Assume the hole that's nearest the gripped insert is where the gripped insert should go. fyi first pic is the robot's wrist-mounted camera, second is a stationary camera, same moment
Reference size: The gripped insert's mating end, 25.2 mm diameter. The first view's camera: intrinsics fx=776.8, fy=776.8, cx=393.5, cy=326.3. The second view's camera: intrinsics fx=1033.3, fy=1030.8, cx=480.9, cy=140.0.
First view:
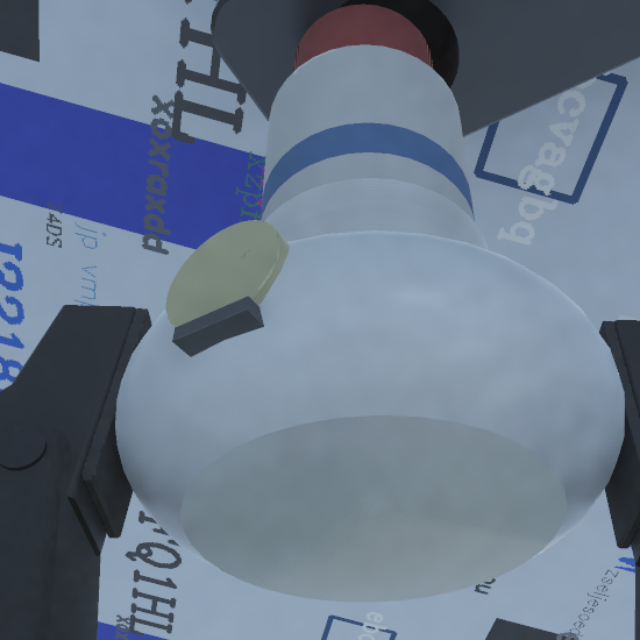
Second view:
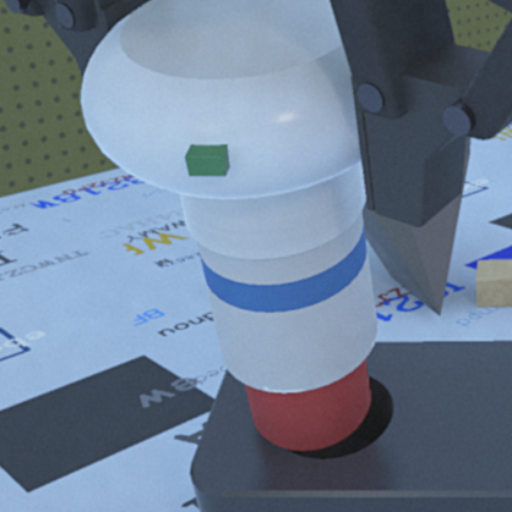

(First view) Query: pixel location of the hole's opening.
[388, 59]

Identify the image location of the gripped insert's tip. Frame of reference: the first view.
[363, 67]

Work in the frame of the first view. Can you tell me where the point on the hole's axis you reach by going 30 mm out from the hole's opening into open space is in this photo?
[387, 150]

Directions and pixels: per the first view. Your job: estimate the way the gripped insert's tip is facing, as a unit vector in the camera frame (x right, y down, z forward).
[-0.04, -0.75, 0.67]

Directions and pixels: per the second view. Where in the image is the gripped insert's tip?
[312, 406]

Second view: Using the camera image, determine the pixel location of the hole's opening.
[333, 413]

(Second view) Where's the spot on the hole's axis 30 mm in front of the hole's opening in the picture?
[315, 301]

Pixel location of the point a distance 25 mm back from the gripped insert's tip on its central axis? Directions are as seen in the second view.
[297, 319]

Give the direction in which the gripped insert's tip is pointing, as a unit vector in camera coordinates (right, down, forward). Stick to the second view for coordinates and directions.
[0.03, 0.84, 0.55]

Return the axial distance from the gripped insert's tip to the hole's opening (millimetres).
1 mm

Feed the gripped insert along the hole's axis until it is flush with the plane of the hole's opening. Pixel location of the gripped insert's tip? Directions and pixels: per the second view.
[312, 409]

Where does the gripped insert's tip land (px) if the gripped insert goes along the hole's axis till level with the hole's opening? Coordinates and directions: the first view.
[363, 65]

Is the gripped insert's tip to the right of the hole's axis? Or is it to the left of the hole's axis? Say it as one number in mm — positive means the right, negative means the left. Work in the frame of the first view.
-5

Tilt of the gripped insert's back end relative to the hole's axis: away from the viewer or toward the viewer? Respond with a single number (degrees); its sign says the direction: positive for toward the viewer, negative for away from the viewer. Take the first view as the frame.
-2

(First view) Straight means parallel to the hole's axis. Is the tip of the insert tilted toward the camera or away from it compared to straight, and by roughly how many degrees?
Toward the camera, 2°

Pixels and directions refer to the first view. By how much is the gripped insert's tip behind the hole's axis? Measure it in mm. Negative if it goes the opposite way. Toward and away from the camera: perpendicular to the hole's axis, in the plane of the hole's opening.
1

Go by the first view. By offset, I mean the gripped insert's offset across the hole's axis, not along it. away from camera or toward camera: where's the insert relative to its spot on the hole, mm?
away from camera, 1 mm

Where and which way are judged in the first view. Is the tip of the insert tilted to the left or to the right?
The tip is tilted to the left.

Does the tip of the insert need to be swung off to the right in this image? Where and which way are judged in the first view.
Yes.

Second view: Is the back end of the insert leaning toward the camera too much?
Yes

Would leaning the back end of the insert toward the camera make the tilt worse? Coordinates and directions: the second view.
Yes
